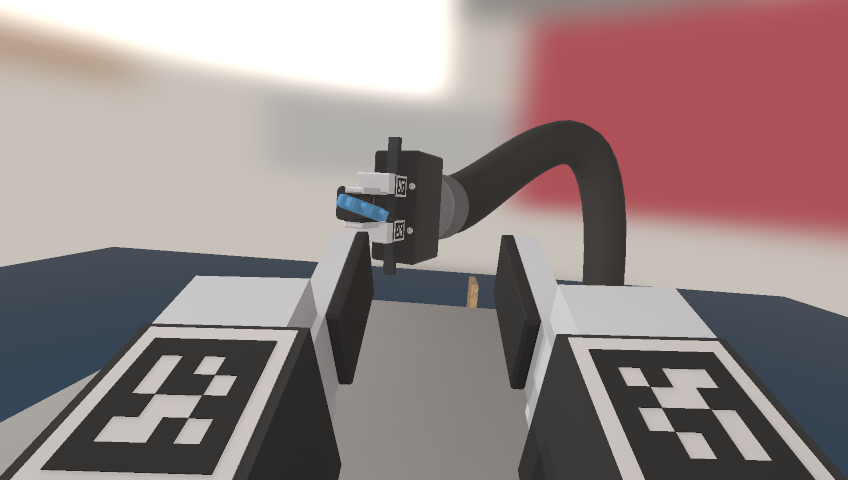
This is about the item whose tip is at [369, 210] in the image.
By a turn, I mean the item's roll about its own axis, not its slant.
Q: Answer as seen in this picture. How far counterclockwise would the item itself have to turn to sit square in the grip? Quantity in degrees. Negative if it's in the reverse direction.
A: 18.1
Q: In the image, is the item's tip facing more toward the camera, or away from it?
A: Toward
